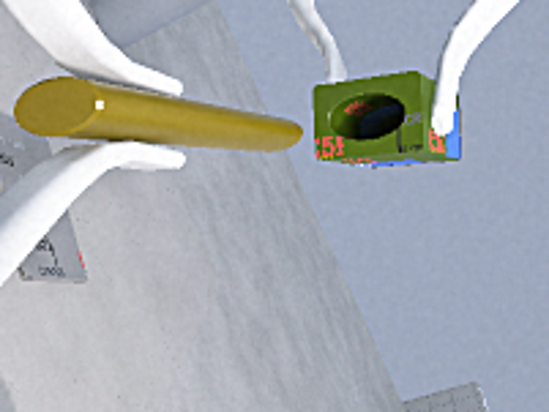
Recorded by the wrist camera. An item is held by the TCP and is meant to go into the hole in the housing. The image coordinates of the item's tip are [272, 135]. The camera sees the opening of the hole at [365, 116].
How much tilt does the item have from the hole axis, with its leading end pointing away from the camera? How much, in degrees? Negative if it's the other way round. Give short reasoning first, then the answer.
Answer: If it were straight, the item would be seen about 26° from end-on
It's seen about 20° from end-on
Its tail end leans 26 - 20 = 6° closer to the camera, so its leading end points farther from the camera
=> +6
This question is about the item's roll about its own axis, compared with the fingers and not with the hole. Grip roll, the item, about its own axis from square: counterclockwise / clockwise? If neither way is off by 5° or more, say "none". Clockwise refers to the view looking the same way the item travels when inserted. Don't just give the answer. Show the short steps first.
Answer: Across its leading end, its midline runs from [272, 120] to [273, 149]
Square in the fingers, that would run from [272, 120] to [273, 149]
So it's rolled about 0°
=> none
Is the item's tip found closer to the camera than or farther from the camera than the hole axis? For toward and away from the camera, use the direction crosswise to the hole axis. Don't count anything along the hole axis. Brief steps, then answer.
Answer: Leading end at [272, 135], hole at [365, 116]
Gap along the axis ≈ 0.8 mm
Pushed straight in, it lands at [274, 135]
Its miss has a component of 82.8 px farther from the camera
Scale that way ≈ 4.07 px/mm
Offset = 82.8 / 4.07 = 20.3 mm
=> Farther
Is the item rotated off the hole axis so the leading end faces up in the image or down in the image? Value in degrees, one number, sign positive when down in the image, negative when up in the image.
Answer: -1
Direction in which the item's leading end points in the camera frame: [0.48, -0.05, 0.88]
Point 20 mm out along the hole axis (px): [332, 106]
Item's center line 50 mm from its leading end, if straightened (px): [151, 111]
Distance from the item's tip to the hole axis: 22.2 mm
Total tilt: 6°
